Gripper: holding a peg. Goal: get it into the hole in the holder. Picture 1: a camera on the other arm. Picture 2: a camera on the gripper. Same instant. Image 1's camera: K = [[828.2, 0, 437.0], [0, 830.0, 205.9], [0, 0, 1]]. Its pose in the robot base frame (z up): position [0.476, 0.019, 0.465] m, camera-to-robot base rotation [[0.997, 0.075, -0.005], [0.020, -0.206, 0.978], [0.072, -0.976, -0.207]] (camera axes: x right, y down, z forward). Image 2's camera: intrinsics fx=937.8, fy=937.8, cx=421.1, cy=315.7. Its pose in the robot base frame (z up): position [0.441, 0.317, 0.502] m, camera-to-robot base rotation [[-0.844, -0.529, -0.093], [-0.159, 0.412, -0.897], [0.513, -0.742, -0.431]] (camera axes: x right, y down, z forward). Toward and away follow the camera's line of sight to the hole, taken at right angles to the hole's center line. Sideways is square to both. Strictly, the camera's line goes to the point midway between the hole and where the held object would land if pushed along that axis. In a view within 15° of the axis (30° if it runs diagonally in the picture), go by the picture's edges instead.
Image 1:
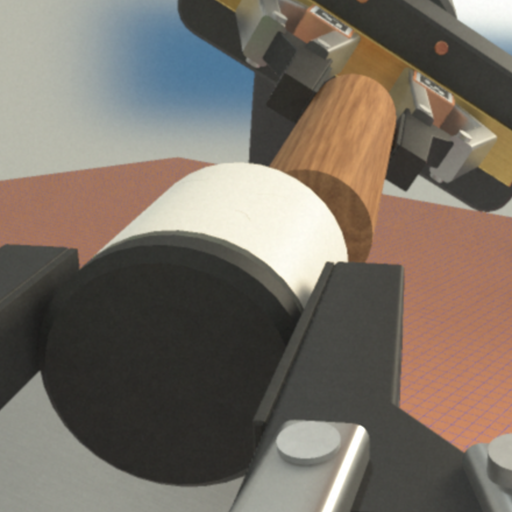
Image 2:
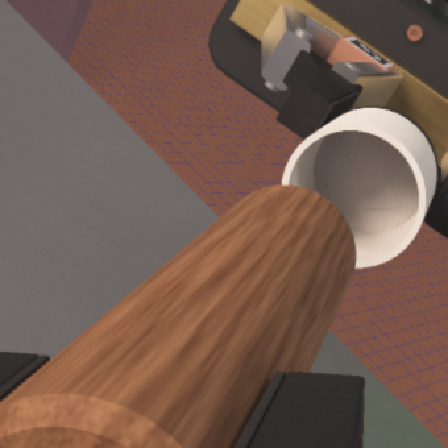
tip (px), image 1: (305, 236)
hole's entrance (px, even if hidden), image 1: (245, 261)
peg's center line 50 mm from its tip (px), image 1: (336, 158)
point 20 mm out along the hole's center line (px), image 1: (274, 216)
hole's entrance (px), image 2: (353, 197)
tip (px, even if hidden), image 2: (289, 250)
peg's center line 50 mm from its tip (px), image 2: (214, 349)
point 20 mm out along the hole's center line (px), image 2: (335, 219)
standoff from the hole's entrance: 0.0290 m
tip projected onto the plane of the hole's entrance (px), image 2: (321, 214)
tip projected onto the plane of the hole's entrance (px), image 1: (270, 305)
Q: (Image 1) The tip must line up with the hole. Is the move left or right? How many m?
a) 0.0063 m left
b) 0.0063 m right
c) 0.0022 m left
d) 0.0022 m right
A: a
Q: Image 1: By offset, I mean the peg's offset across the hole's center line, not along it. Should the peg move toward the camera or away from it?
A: toward
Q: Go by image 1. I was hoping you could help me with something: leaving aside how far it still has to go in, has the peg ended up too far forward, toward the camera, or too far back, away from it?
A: back
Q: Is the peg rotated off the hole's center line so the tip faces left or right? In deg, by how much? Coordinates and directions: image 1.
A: right, 2 degrees
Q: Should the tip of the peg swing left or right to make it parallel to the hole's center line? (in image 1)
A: left
